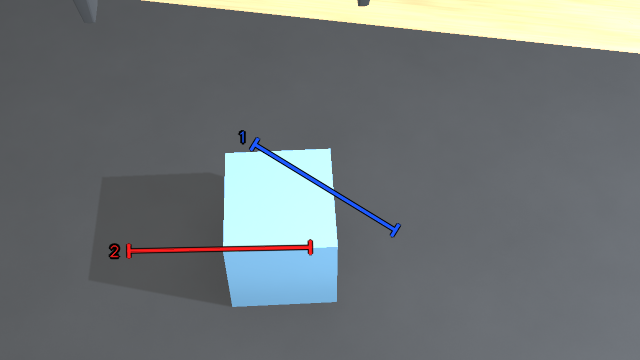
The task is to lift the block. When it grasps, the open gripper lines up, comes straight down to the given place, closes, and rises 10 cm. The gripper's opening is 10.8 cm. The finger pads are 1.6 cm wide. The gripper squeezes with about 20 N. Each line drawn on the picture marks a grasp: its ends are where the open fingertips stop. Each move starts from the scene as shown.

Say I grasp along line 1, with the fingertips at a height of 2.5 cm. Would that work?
No

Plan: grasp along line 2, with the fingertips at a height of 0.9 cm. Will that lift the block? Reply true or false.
false
